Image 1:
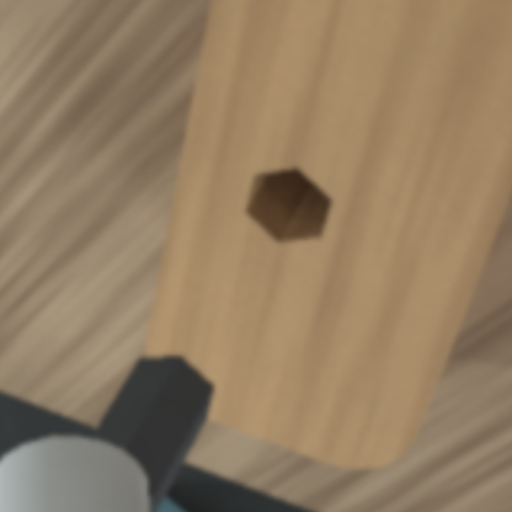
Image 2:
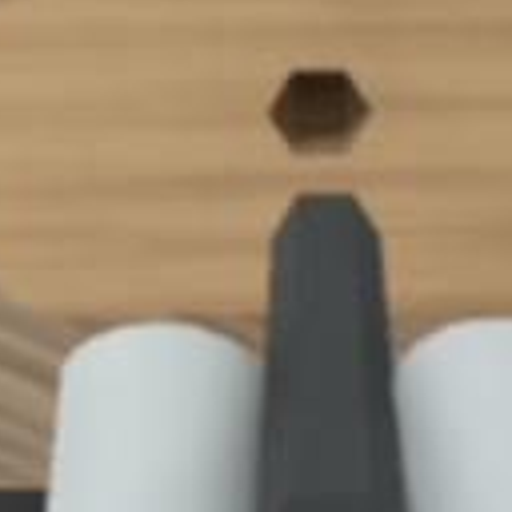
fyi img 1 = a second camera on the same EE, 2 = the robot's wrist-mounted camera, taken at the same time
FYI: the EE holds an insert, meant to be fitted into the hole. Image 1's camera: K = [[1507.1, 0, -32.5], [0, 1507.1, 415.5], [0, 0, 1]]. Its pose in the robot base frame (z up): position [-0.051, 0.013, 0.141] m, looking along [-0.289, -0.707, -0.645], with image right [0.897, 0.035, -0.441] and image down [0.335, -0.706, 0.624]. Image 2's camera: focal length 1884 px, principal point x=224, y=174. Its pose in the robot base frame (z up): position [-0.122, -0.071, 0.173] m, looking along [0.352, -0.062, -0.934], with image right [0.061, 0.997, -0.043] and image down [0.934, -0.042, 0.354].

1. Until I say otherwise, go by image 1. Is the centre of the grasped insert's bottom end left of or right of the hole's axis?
left

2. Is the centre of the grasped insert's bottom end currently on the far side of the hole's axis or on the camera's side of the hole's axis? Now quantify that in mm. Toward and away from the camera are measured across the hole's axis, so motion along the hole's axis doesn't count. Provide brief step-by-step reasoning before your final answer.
Image 1: tip at x=173, y=388, hole at x=287, y=206
Image 2: tip at x=325, y=236, hole at x=319, y=112
Let g be the gap along the axis, d the offset away from image 1's camera, and s the offset to the right in image 1
s ≈ -0.8 mm
In image 1 it looks 17.2 mm out along the axis: 0.6 g + 0.8 d = 17.2
In image 2 it looks 0.3 mm across the axis (right is positive): -0.98 d - 0.21 s = 0.3
Solving: g = 28.8 mm, d = -0.1 mm
Answer: 0.1 mm to the camera's side

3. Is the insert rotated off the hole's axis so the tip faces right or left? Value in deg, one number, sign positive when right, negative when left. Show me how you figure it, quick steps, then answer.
Tip at x=173, y=388
10 mm back along its center line: x=127, y=467
If it were straight, that would be at x=127, y=467
The difference has a component of 0.0 px right
At about 12.98 px/mm, that's 0.0 / 12.98 = 0.0 mm
Its tail end leans asin(0.0 / 10) = 0° that way
Answer: 0
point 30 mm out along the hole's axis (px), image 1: x=175, y=403
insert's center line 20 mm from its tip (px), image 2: x=328, y=366
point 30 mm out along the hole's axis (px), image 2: x=321, y=253
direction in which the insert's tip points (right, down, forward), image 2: [0.04, -0.35, 0.93]
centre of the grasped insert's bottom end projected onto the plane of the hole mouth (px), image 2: x=323, y=104
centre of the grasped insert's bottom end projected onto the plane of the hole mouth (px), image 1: x=281, y=200
